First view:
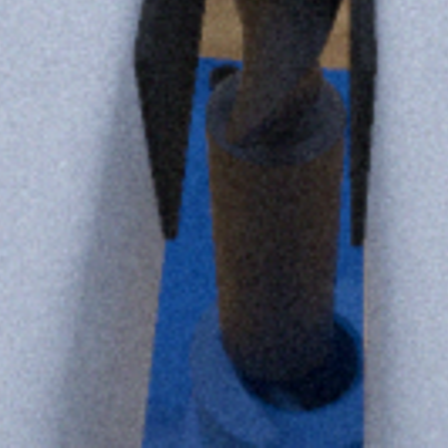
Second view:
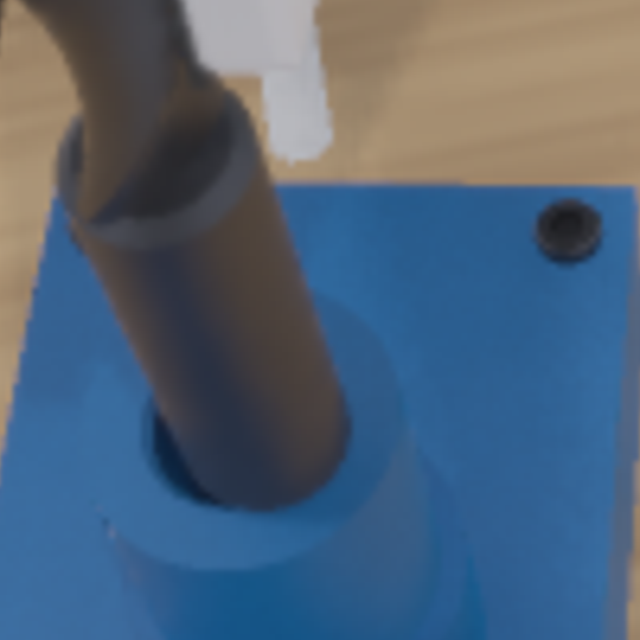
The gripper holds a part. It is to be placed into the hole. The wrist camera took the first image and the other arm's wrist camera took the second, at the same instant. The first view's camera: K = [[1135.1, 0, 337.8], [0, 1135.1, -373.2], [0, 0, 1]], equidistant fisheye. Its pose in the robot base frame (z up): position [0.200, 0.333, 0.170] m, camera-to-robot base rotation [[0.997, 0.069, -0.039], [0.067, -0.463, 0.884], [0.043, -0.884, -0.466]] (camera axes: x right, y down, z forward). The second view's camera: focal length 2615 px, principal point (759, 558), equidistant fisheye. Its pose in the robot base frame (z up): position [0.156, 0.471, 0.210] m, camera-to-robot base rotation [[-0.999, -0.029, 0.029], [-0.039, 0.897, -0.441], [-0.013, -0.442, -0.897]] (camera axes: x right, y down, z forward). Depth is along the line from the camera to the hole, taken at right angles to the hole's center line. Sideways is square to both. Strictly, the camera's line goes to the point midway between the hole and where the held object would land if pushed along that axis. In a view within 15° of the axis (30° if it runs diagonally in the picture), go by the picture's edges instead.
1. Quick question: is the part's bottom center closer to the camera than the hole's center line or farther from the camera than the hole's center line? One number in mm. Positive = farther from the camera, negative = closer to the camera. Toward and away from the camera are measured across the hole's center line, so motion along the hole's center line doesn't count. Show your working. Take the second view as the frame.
The second view: bottom at (269, 440), hole at (237, 421)
The first view: bottom at (276, 339), hole at (299, 357)
Let g be the gap along the axis, d the offset away from the second view's camera, and s the offset to the right in the second view
s ≈ 1.6 mm
In the second view it looks -2.0 mm out along the axis: 0.52 g + 0.85 d - 0.01 s = -2.0
In the first view it looks 1.8 mm out along the axis: 0.43 g - 0.84 d - 0.34 s = 1.8
Solving: g = 0.4 mm, d = -2.6 mm
So: -2.6
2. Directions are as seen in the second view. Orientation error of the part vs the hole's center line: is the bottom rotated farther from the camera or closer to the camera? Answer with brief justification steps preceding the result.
If it were straight, the part would be seen about 31° from end-on
It's seen about 27° from end-on
Its back end leans 31 - 27 = 4° closer to the camera, so its bottom points farther from the camera
So: Farther
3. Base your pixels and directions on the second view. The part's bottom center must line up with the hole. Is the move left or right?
Left
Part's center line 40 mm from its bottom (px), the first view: (275, 90)
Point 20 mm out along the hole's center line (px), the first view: (303, 266)
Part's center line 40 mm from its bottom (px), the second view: (145, 130)
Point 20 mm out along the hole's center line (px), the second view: (178, 262)
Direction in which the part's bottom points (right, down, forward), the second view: [0.00, 0.38, 0.93]
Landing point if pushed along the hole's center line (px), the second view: (271, 443)
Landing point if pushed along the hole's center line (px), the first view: (276, 341)
